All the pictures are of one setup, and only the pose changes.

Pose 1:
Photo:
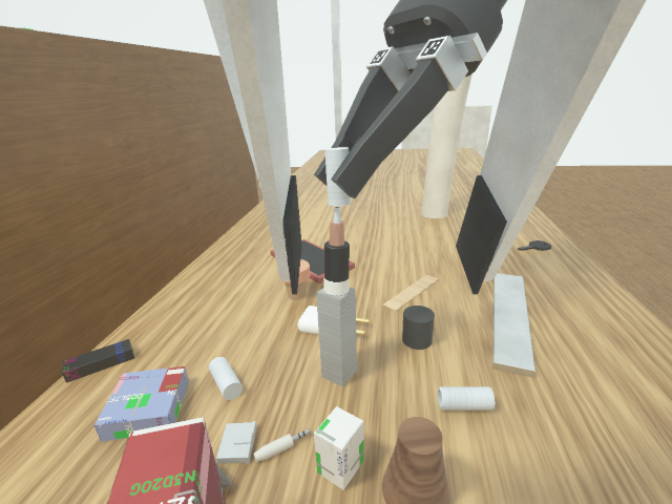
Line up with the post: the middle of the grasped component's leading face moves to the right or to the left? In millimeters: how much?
left, 1.6 mm
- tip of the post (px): (337,207)
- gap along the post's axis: 2.0 mm

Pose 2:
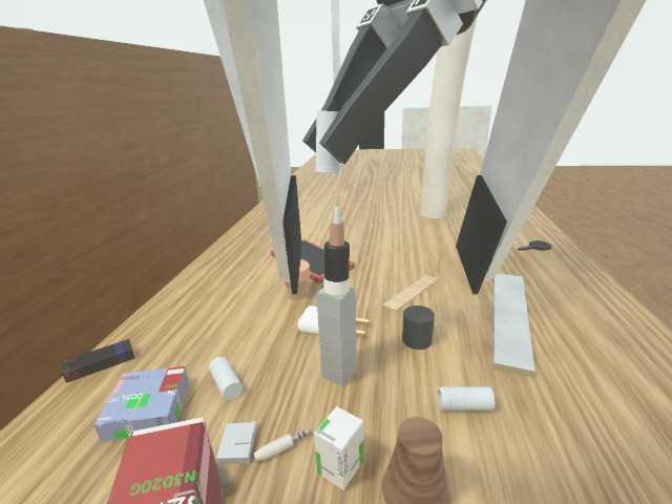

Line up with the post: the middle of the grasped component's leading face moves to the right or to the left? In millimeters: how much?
right, 6.7 mm
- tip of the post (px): (337,207)
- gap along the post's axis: 24.6 mm

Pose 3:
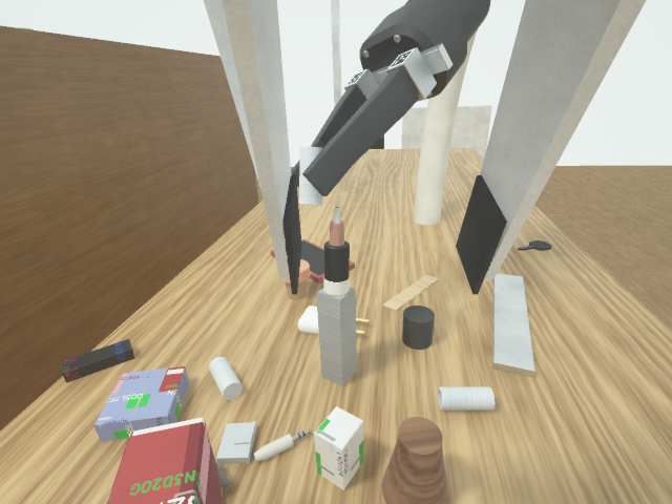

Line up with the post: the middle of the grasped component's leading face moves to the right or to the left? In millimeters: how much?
right, 18.1 mm
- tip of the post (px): (337,207)
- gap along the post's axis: 2.7 mm

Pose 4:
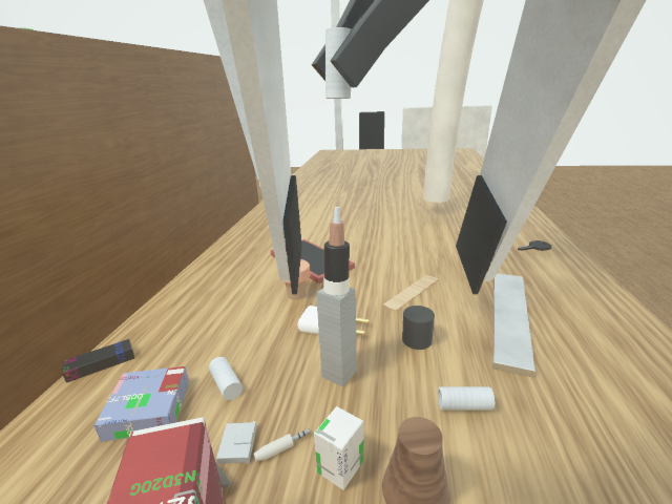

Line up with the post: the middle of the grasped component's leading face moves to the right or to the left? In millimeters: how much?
0.0 mm
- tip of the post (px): (337,207)
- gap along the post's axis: 69.4 mm

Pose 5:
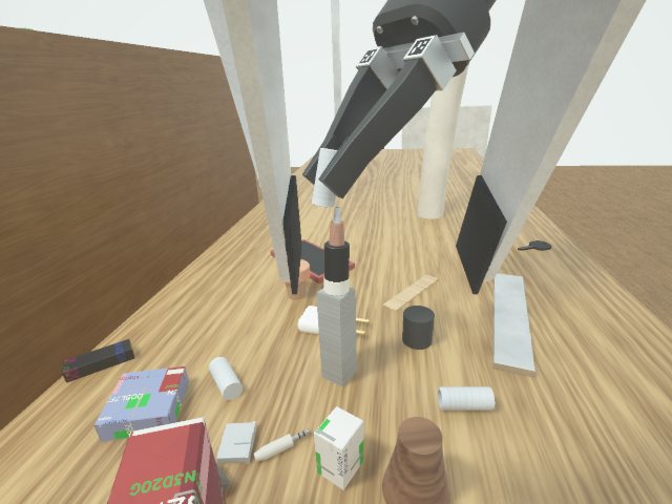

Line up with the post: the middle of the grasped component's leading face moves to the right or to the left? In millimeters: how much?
right, 9.9 mm
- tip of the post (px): (337,207)
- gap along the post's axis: 1.5 mm

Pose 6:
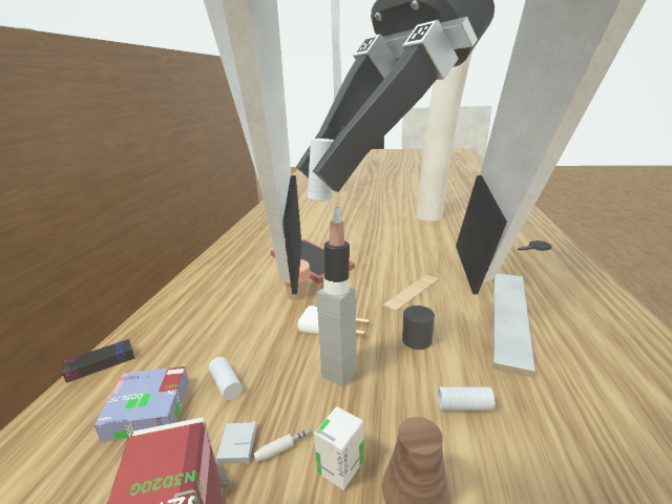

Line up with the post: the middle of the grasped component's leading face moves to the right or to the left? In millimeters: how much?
right, 11.9 mm
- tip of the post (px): (337,207)
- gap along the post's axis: 8.2 mm

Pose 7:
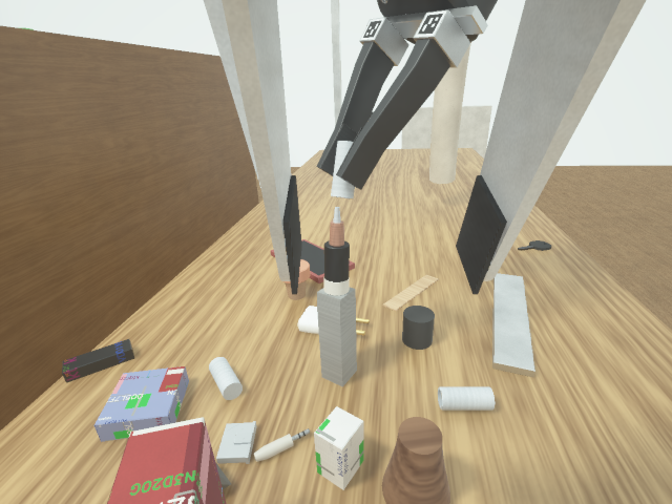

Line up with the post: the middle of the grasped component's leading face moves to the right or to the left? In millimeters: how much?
left, 3.2 mm
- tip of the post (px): (337,207)
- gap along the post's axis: 6.0 mm

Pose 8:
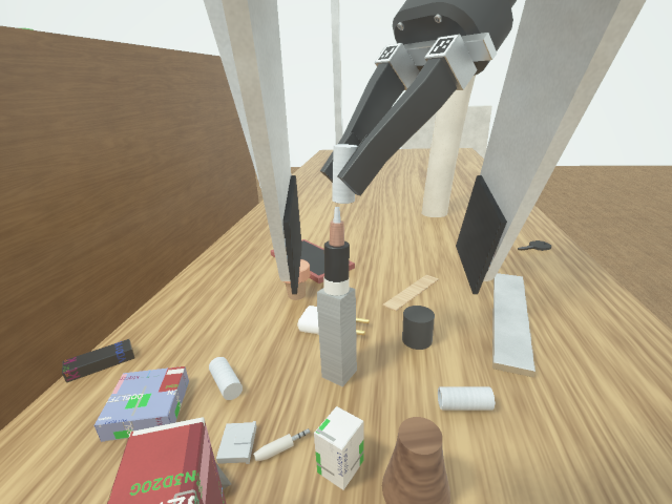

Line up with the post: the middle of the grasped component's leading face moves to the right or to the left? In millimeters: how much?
left, 4.3 mm
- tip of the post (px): (337,207)
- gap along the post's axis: 3.7 mm
